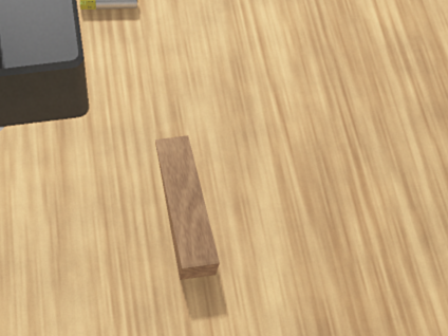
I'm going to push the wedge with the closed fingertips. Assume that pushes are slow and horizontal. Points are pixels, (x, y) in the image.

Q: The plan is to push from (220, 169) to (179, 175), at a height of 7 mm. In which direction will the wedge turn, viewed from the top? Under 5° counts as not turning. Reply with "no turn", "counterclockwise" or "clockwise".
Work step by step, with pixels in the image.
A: In the image, it goes mostly left.
The center of mass is at (188, 219).
The push's line passes above the center of mass.
Pushing left, above the center of mass, turns it counterclockwise.
Answer: counterclockwise
